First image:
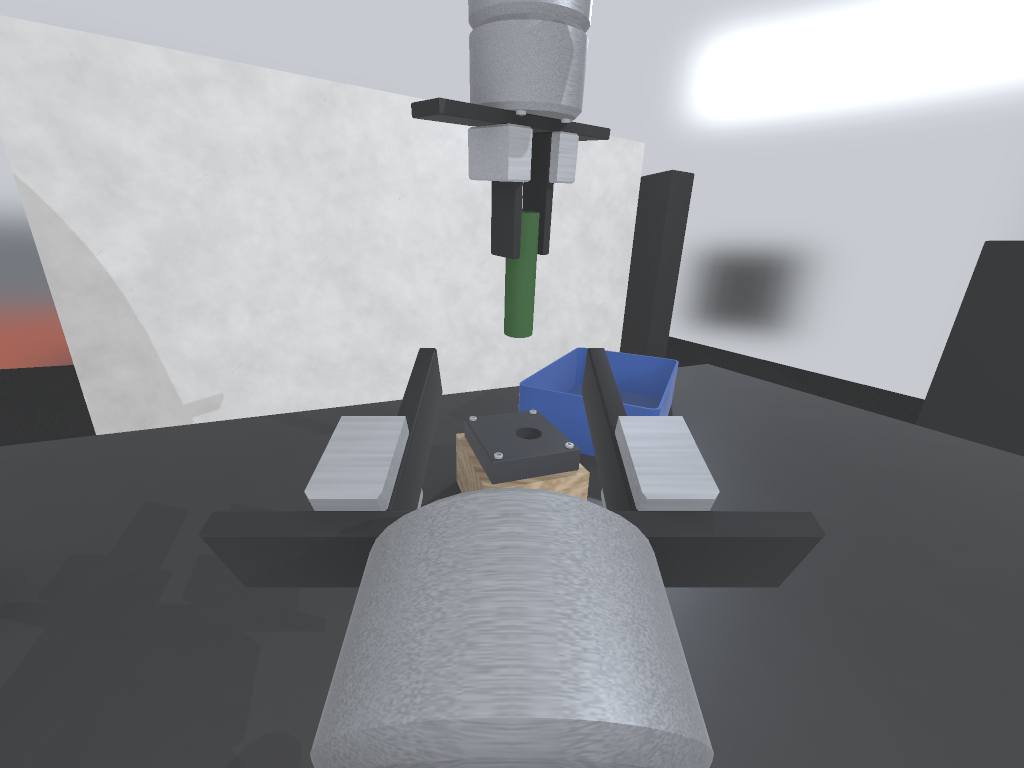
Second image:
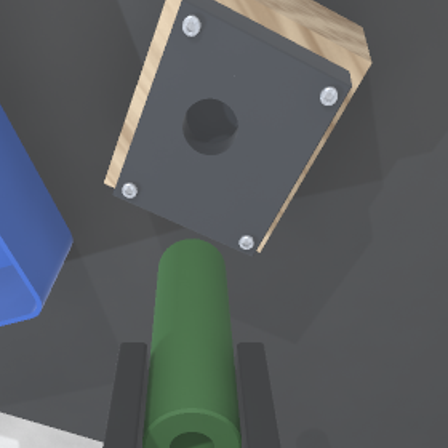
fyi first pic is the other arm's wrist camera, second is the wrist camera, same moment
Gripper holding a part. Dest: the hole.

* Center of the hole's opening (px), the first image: x=528, y=433
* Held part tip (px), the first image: x=518, y=333
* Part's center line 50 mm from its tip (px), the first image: x=521, y=256
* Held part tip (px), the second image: x=192, y=270
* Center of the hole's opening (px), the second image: x=210, y=127
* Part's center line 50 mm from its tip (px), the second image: x=192, y=372
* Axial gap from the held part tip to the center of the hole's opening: 70.2 mm
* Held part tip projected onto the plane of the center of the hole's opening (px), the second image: x=214, y=163
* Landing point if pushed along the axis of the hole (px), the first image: x=514, y=428
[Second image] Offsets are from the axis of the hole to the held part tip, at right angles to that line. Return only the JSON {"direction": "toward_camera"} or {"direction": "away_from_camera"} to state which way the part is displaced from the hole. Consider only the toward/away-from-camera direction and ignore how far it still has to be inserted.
{"direction": "away_from_camera"}
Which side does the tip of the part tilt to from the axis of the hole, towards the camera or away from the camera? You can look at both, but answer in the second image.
Away
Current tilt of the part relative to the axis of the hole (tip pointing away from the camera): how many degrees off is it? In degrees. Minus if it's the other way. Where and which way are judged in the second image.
8
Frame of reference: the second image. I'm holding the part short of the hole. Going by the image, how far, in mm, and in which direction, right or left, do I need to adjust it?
4.1 mm, left
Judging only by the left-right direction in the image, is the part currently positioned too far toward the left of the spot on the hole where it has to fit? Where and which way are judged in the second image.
No
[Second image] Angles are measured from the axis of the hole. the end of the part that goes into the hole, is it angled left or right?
left
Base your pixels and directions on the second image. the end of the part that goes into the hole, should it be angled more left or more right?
right
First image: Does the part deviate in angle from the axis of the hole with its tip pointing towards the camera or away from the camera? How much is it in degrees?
Away, 9°
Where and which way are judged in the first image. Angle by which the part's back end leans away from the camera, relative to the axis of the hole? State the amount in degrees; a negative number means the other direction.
-9
